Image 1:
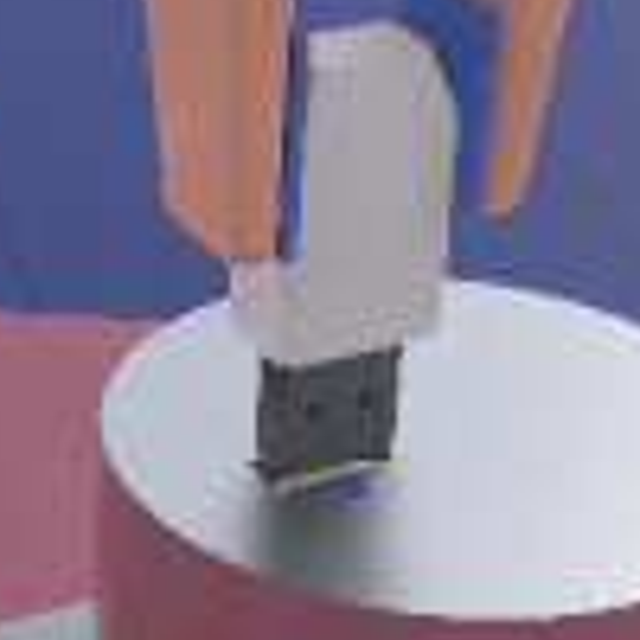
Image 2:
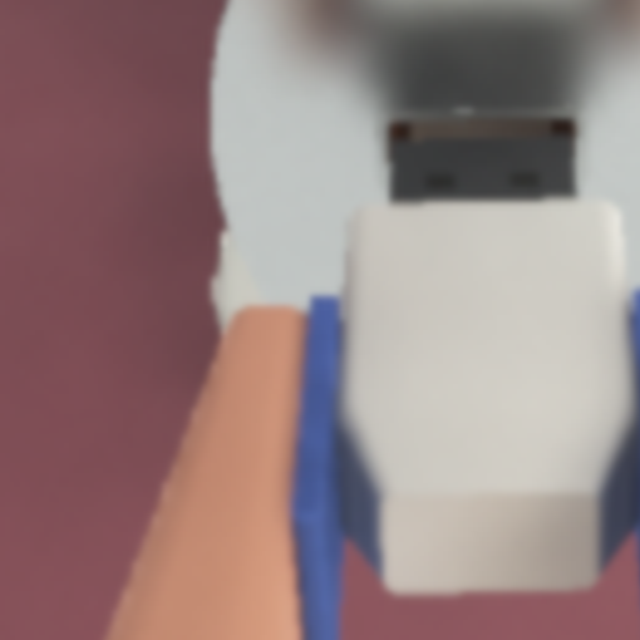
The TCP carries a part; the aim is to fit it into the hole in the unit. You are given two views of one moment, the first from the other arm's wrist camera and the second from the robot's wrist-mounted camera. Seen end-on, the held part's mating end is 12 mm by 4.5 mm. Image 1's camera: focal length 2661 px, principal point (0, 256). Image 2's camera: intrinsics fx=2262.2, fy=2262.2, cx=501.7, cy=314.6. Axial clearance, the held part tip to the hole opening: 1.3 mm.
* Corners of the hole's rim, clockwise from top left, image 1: (245, 462), (366, 433), (398, 459), (275, 490)
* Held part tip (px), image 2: (482, 165)
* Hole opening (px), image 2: (482, 152)
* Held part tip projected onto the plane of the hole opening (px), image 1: (323, 462)
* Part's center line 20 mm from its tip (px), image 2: (486, 338)
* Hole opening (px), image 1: (322, 461)
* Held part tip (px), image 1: (324, 449)
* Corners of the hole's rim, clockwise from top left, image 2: (385, 120), (577, 116), (576, 183), (388, 187)
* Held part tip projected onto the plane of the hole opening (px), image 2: (482, 155)
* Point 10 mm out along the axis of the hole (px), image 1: (329, 362)
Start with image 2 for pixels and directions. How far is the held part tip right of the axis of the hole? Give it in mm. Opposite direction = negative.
0.0
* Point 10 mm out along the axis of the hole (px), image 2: (484, 233)
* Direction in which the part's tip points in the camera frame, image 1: [-0.01, 0.90, 0.44]
